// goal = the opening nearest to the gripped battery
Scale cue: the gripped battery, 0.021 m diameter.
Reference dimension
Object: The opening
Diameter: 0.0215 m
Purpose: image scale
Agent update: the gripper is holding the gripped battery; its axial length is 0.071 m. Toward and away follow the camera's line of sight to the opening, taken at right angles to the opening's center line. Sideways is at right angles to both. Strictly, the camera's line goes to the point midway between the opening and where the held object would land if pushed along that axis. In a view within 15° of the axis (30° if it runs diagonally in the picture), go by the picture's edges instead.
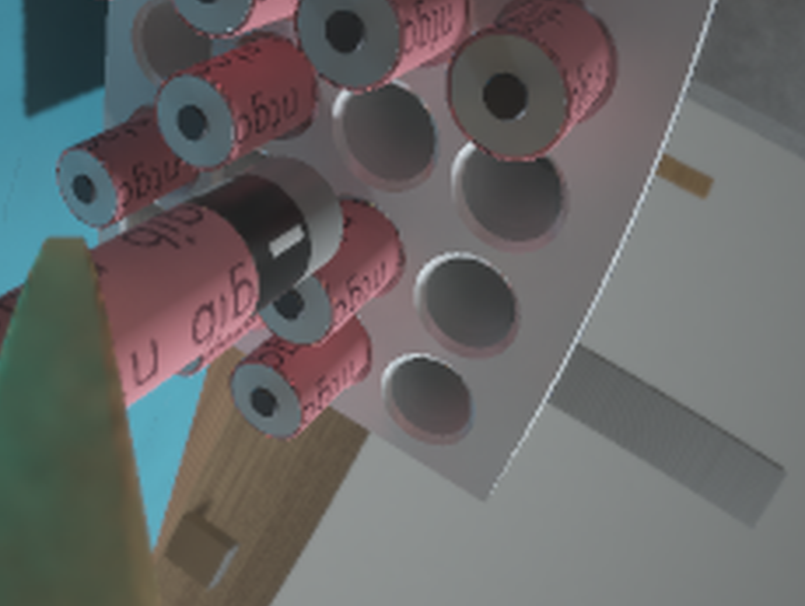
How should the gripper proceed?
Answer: Tilt the gripped battery's tail end 2° to the far side, pivoting on its tip. Move the gripped battery 2.3 mm toward the top of the picture and 3.0 mm to the near side. Then push it straight in.
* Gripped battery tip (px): (291, 213)
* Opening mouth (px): (384, 134)
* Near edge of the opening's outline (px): (420, 109)
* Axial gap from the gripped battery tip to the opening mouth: 35.2 mm
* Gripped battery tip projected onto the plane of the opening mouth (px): (380, 151)
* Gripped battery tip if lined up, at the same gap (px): (295, 194)
